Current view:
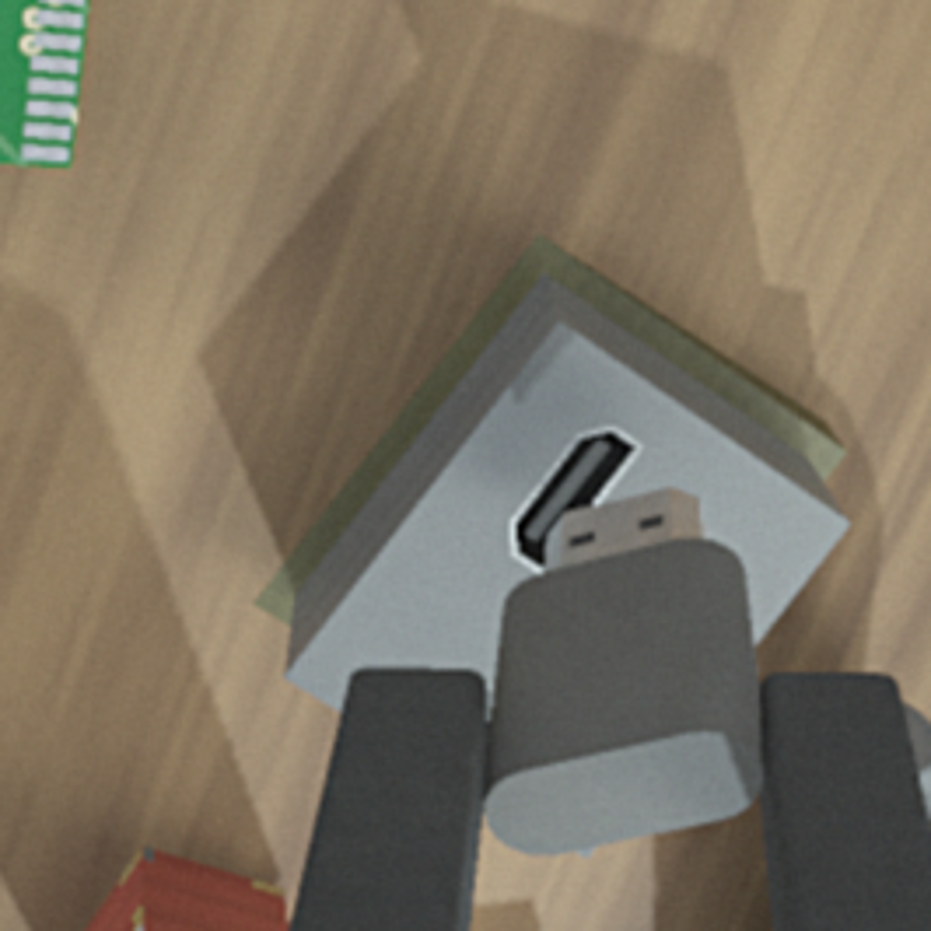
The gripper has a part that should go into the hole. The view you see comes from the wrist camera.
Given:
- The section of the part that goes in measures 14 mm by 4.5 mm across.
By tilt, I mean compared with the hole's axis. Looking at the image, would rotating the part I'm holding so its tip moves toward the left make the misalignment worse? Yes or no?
No
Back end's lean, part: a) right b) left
b
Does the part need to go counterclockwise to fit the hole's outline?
Yes
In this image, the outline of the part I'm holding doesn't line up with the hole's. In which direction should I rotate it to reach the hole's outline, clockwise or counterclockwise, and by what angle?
Counterclockwise, 34°.
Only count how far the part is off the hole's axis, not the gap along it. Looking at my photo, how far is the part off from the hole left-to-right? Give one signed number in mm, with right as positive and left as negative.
+4 mm
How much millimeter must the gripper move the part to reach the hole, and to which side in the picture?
4 mm to the left
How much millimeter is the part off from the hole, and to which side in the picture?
4 mm to the right
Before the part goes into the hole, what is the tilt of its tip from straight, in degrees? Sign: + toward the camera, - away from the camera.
+9°
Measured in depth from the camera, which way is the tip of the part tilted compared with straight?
Toward the camera
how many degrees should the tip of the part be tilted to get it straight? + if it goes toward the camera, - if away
-9°
